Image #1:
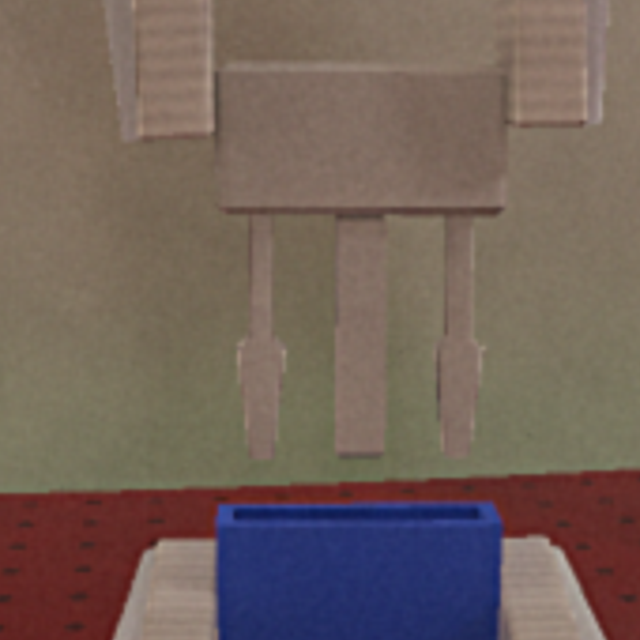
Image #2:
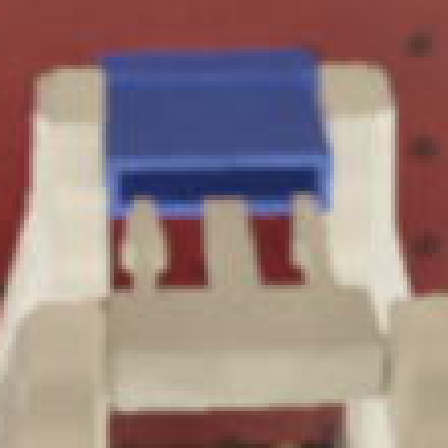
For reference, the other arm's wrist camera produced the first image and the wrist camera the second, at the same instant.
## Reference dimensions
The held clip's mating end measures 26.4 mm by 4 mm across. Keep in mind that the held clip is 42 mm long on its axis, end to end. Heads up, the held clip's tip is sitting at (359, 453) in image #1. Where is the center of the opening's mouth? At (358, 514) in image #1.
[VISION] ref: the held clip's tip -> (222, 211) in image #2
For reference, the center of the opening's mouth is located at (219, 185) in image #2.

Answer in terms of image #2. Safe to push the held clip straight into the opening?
Yes. It's lined up and straight, so push it straight in.

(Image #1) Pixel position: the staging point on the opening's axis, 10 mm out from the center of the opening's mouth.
(359, 425)

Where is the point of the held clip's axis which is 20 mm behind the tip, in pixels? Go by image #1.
(360, 270)

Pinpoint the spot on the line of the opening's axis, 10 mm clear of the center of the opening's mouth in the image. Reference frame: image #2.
(224, 218)

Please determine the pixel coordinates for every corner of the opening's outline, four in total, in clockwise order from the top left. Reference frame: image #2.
(116, 170), (321, 165), (319, 200), (117, 205)

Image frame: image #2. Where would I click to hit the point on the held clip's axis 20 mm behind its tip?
(234, 285)

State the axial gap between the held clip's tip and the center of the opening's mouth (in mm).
7.0

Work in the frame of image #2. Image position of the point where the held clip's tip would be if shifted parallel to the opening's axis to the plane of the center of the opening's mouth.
(219, 189)

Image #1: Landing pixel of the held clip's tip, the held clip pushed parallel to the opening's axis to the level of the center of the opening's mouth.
(358, 515)
